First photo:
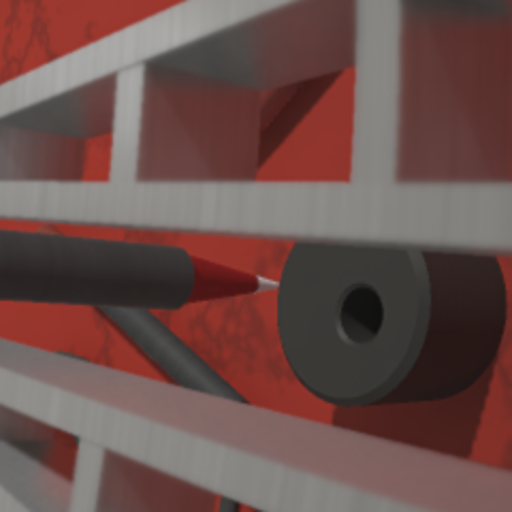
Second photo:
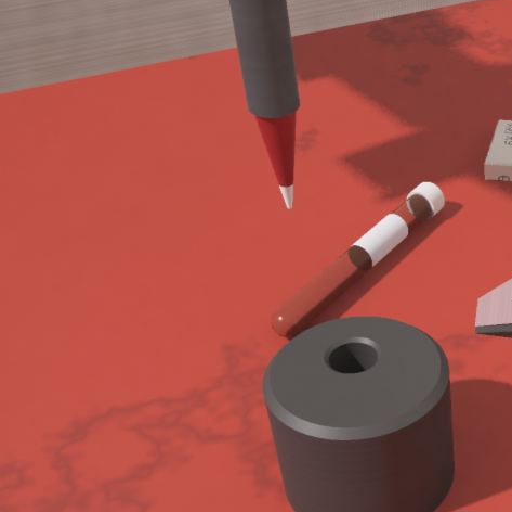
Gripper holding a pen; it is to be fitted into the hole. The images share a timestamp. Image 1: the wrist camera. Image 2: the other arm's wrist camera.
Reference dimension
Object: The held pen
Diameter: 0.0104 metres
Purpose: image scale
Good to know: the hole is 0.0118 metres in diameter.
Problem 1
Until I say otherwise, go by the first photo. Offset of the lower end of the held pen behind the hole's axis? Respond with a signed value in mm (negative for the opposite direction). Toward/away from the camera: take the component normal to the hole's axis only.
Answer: -10
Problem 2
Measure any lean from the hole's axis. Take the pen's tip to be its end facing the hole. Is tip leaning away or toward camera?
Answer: toward
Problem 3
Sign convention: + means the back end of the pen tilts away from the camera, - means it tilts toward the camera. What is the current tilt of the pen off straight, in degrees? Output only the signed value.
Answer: +2
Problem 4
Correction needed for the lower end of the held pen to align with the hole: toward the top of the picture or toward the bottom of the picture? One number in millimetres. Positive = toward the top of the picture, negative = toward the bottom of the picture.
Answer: -5
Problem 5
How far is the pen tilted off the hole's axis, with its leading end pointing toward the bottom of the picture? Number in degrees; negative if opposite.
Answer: 0
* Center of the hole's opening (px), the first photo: (358, 315)
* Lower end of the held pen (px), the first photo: (277, 285)
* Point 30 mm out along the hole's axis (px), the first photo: (265, 311)
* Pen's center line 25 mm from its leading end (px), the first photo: (169, 278)
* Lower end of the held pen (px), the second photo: (289, 207)
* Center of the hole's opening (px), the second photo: (352, 354)
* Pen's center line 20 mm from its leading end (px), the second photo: (276, 123)
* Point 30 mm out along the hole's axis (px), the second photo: (338, 250)
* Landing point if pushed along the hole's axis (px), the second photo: (312, 342)
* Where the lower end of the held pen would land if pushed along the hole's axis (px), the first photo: (397, 293)
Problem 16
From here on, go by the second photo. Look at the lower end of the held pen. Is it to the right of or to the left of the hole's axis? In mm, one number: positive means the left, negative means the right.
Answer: 9
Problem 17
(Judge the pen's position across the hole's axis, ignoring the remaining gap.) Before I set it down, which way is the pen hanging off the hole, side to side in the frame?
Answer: Left
